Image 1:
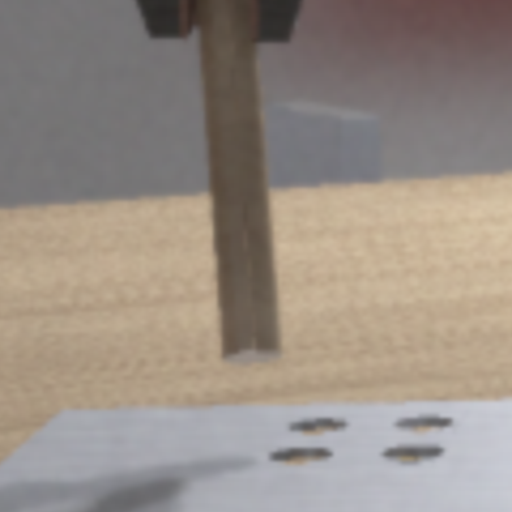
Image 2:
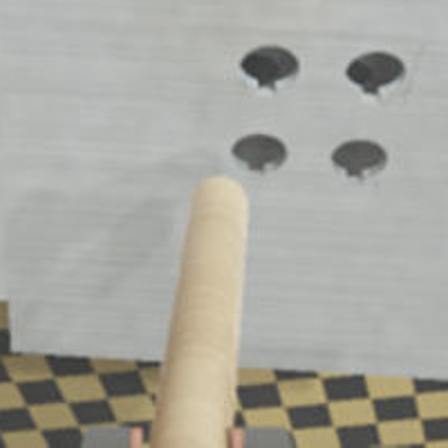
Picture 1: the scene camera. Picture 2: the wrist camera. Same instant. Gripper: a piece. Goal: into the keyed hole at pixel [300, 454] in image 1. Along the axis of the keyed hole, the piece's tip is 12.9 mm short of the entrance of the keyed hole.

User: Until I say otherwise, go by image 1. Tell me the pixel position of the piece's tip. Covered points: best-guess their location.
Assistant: (252, 357)
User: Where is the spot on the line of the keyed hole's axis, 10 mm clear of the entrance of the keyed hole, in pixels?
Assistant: (297, 383)
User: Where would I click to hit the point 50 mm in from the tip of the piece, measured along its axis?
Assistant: (225, 14)
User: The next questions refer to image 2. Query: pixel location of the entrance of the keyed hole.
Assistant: (258, 153)
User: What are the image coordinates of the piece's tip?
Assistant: (219, 203)
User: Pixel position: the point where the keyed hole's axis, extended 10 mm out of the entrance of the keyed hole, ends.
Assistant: (261, 206)
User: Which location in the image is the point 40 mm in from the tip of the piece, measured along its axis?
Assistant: (196, 393)
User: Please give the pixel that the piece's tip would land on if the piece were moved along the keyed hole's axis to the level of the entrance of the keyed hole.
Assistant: (218, 134)
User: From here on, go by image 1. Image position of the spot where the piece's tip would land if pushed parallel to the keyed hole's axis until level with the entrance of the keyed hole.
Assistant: (256, 449)
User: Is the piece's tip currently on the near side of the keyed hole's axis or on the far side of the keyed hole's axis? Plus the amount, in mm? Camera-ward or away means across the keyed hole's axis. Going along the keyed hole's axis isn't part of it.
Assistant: far side, 5 mm
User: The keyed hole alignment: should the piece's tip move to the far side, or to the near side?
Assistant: near side
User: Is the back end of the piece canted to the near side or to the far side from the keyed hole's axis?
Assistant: far side
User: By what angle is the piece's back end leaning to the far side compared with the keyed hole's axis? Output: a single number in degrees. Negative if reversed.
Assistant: 22
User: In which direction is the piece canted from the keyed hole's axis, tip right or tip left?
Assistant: right
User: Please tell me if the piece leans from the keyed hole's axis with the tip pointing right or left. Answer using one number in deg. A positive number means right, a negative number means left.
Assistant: 2
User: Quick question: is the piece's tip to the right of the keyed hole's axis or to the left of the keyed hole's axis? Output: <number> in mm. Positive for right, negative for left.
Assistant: -6
